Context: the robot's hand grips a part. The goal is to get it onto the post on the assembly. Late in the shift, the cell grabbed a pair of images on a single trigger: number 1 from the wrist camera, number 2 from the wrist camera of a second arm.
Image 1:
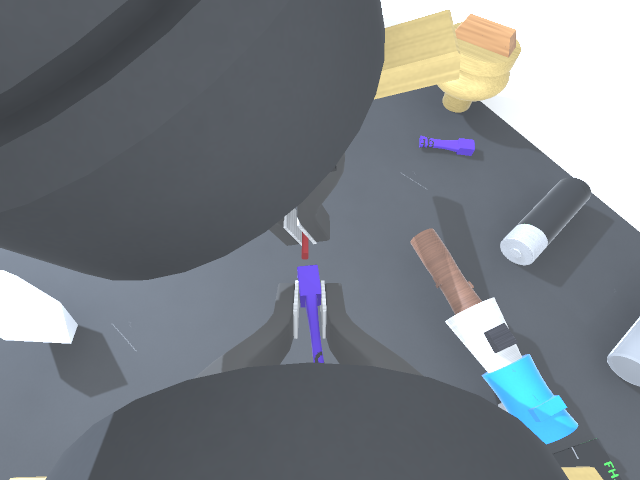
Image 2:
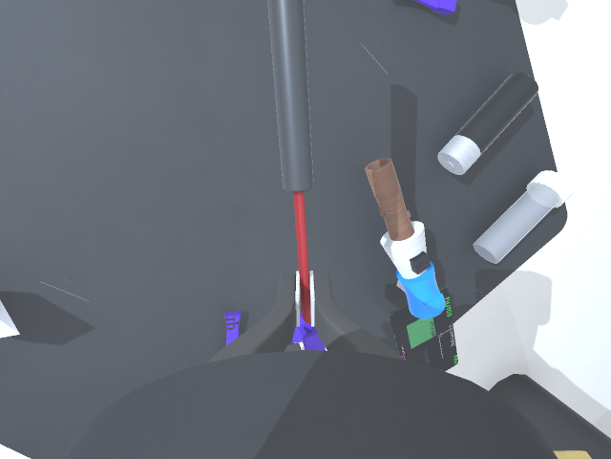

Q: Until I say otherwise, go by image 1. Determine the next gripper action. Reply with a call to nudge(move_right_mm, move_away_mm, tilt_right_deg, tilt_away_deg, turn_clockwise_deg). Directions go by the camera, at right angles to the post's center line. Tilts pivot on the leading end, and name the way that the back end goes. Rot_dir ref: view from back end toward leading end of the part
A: nudge(-0.9, -1.9, -6, 3, 2)

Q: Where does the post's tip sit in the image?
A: (305, 256)

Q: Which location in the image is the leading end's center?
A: (307, 271)

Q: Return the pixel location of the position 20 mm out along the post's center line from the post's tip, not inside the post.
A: (304, 309)

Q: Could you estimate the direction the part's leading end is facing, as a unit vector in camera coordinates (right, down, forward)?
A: [-0.13, -0.83, 0.54]

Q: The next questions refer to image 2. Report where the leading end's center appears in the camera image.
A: (308, 328)

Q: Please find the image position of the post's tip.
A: (307, 319)

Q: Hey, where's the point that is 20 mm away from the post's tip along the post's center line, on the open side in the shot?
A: (310, 364)

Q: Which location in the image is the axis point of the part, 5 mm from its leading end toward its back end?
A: (310, 340)

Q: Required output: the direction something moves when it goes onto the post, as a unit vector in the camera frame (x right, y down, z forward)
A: [-0.06, -0.95, -0.29]

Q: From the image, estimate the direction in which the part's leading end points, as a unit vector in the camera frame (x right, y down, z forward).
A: [-0.18, -0.94, -0.28]

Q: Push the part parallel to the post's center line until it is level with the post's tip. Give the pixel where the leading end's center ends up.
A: (307, 316)

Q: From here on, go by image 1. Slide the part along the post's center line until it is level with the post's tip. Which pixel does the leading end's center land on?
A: (307, 258)

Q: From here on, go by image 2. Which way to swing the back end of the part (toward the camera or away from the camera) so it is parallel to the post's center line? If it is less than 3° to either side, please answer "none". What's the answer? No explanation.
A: none
